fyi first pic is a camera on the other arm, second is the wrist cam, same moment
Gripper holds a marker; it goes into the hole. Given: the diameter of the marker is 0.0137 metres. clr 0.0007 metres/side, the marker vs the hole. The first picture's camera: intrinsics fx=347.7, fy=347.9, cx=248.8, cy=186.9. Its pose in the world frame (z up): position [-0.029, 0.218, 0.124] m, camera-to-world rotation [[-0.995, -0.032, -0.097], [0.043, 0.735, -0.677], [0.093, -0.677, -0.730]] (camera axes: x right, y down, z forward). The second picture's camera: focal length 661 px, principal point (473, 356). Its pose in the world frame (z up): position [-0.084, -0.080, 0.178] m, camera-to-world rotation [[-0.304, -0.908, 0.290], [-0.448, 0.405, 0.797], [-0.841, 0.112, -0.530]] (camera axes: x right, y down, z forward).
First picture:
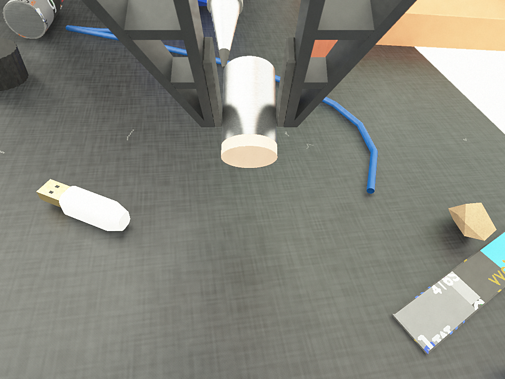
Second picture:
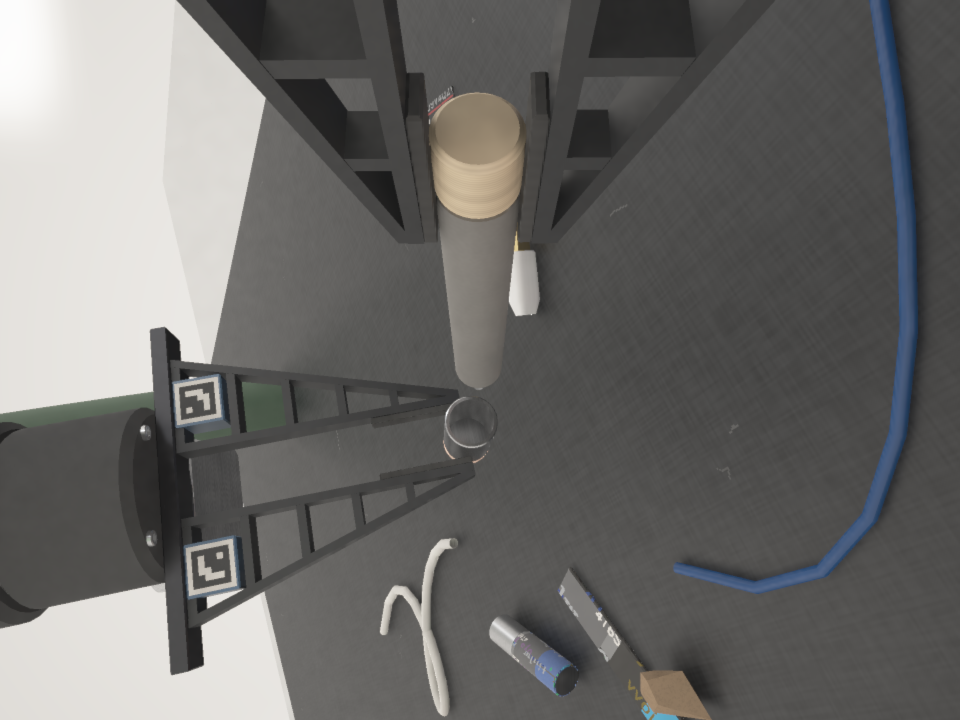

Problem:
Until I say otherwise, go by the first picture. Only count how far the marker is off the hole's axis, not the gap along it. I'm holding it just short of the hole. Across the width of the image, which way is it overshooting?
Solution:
To the left.
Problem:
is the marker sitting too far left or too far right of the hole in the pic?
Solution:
too far left
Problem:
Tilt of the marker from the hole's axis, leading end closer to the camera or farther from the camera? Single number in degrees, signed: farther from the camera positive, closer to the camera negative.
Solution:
4
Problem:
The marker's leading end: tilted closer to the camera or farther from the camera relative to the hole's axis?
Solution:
Farther
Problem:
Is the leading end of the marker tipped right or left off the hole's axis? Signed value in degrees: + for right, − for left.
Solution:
0
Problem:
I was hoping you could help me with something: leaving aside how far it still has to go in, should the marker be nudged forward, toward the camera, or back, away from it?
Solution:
forward
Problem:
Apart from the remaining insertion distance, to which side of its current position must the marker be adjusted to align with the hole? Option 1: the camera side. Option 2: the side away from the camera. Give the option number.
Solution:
1
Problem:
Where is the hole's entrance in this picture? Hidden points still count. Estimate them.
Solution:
(249, 72)
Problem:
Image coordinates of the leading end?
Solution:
(223, 67)
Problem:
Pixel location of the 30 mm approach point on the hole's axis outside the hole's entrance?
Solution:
(249, 4)
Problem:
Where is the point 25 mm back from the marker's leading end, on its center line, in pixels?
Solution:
(224, 9)
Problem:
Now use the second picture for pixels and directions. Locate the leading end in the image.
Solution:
(478, 389)
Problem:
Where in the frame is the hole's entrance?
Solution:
(471, 421)
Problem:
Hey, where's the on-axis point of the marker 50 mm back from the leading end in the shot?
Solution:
(478, 338)
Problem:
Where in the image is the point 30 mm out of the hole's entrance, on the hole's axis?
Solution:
(477, 398)
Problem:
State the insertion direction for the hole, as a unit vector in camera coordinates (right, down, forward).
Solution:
[-0.06, 0.32, 0.95]
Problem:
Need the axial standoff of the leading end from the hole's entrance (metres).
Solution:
0.0051 m
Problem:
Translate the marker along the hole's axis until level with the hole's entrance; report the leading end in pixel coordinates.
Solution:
(477, 393)
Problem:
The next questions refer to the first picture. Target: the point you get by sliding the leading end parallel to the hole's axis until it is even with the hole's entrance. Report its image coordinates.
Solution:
(223, 79)
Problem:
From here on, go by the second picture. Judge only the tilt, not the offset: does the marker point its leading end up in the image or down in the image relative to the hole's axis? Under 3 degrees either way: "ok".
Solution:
ok
